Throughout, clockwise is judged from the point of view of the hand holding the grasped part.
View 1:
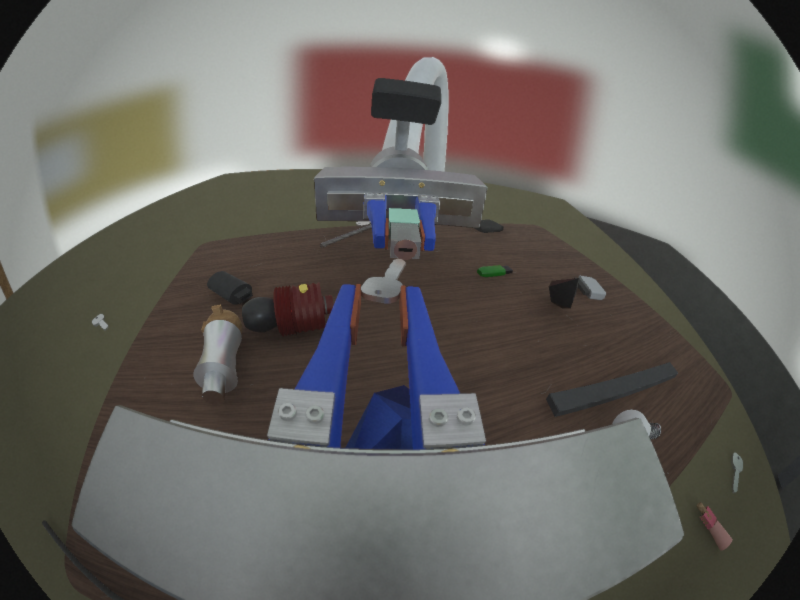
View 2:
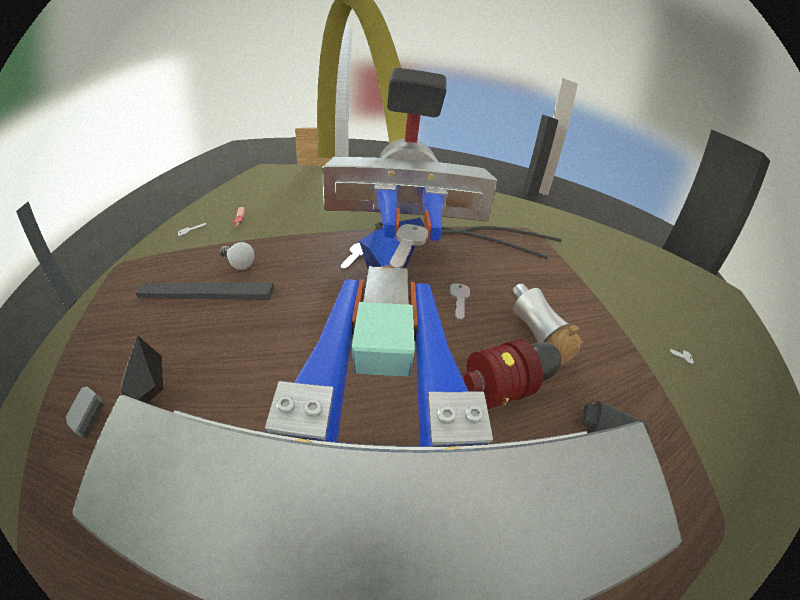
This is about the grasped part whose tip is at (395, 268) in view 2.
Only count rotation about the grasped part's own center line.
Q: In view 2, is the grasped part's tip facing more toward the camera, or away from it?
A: Toward
